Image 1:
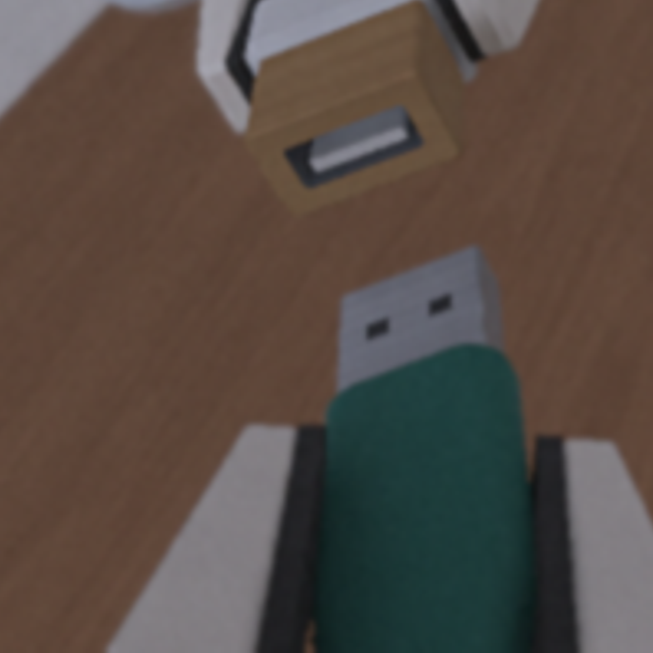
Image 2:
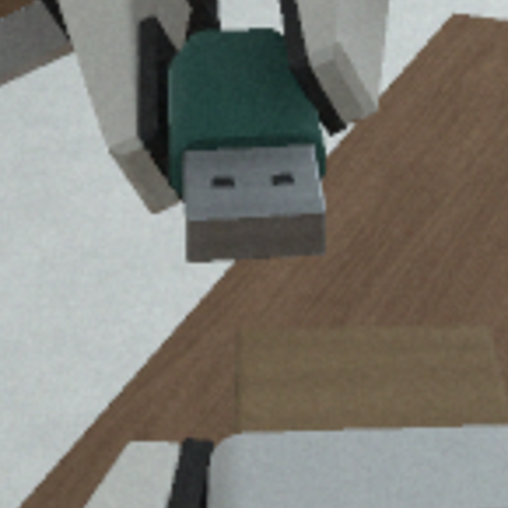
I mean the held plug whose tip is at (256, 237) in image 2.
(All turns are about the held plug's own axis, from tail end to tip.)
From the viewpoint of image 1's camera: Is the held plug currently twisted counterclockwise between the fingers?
yes
